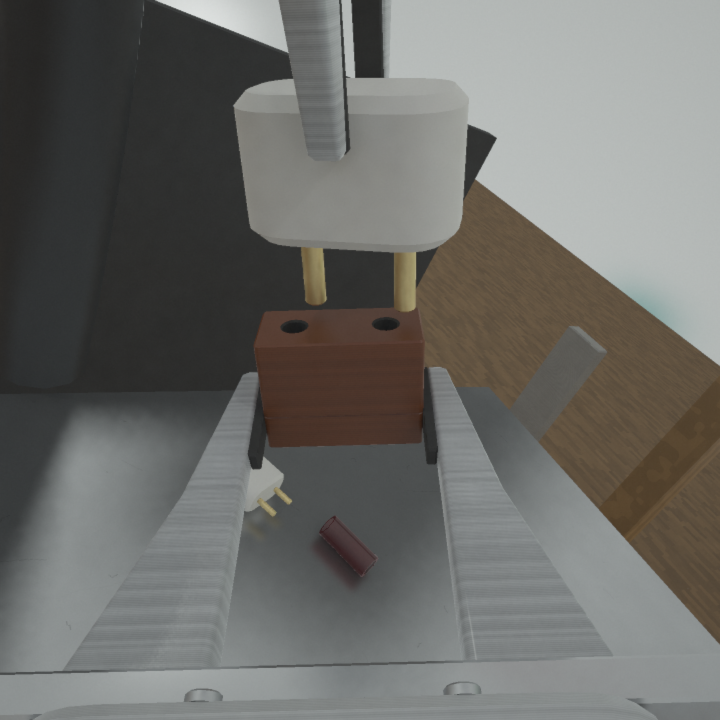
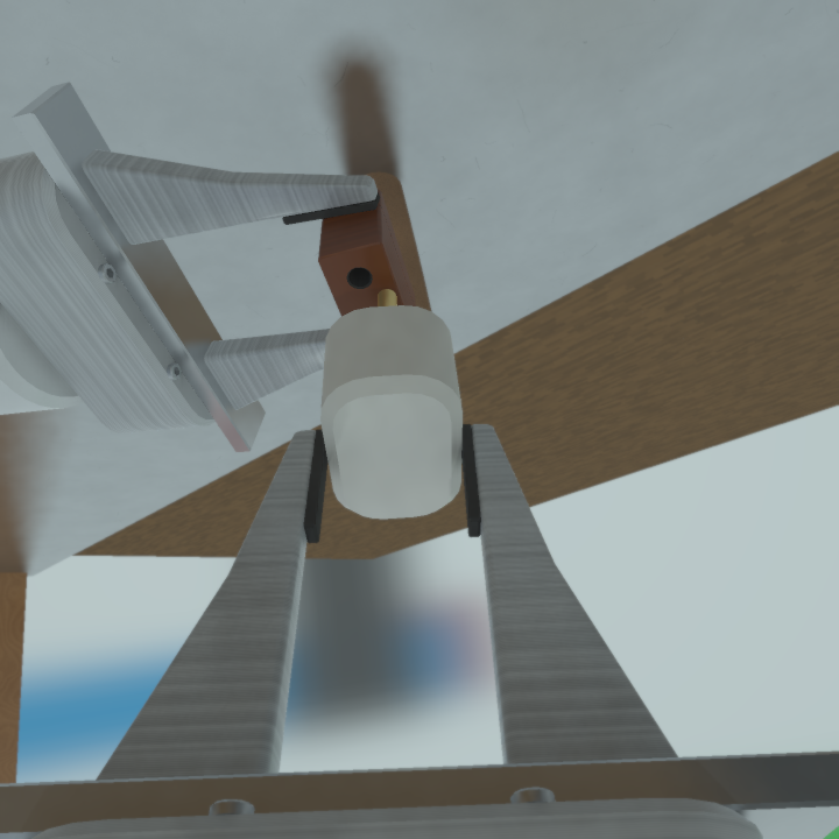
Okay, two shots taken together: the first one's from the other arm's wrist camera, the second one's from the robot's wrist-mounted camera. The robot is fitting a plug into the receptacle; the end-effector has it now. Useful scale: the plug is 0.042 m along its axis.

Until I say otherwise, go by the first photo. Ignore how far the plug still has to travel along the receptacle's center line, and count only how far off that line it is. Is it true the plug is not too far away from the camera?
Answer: No
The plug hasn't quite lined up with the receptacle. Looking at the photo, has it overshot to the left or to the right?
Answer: It has overshot to the right.
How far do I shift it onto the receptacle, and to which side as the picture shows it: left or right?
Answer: 4.3 mm to the left
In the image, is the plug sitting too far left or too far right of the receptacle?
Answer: Right
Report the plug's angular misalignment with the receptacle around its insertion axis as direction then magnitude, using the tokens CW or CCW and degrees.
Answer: CW 13
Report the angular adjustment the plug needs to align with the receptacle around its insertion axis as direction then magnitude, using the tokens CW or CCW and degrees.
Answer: CCW 13
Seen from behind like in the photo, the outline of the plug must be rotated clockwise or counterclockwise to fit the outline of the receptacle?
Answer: counterclockwise
